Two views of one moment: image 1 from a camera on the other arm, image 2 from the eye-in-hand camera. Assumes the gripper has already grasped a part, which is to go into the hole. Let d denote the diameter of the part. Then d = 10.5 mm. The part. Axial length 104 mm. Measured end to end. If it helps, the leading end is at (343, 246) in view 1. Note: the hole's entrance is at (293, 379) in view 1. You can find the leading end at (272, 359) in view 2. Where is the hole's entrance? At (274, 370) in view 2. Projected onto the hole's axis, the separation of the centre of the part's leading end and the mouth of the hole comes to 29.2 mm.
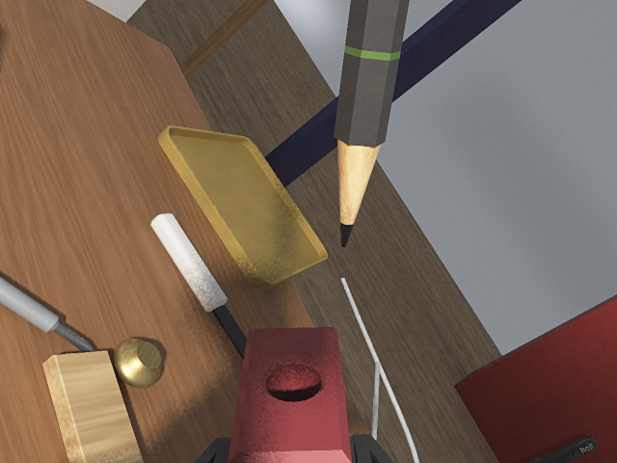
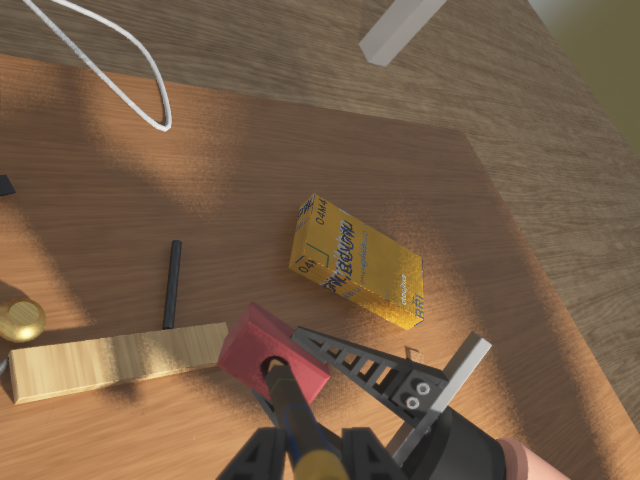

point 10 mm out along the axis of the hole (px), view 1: (292, 343)
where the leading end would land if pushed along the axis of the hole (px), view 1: (342, 353)
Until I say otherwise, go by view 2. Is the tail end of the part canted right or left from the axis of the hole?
right
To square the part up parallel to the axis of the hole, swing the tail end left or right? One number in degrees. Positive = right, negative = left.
-6
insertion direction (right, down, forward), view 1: [0.02, 0.91, 0.41]
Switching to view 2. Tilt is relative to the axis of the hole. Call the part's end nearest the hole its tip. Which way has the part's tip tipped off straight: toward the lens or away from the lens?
Away from the lens, by 4°.
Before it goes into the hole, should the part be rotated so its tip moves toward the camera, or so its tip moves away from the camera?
It should be rotated so its tip moves toward the camera.
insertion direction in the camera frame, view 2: [-0.08, -0.11, 0.99]
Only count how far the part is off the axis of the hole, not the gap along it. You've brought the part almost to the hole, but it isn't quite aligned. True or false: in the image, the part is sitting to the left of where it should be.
True
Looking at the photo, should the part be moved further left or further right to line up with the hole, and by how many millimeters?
Further right, 0.7 mm
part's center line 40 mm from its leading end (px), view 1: (371, 60)
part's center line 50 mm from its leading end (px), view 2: (290, 403)
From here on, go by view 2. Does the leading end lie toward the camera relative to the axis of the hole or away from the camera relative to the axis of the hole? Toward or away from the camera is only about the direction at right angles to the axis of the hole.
toward
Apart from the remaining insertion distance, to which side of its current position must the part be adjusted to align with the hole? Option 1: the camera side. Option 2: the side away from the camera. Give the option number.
2
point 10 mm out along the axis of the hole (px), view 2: (274, 379)
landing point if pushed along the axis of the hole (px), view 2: (273, 337)
